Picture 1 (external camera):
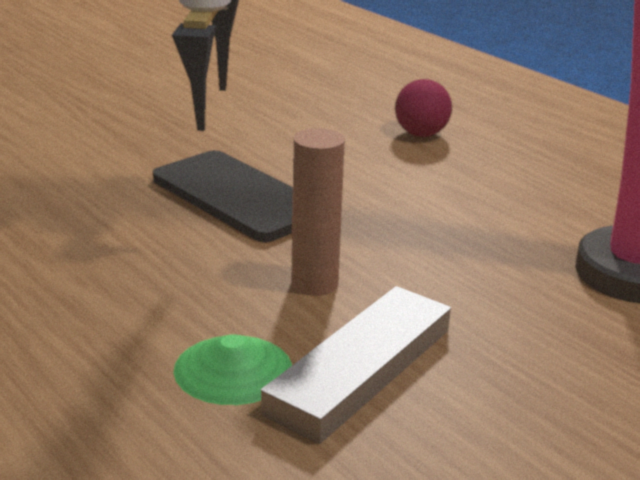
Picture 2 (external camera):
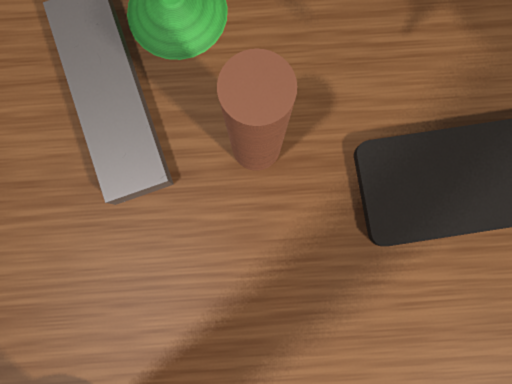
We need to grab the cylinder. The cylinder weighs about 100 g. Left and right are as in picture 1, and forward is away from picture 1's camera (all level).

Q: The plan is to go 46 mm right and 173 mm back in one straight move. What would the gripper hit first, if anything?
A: Nothing
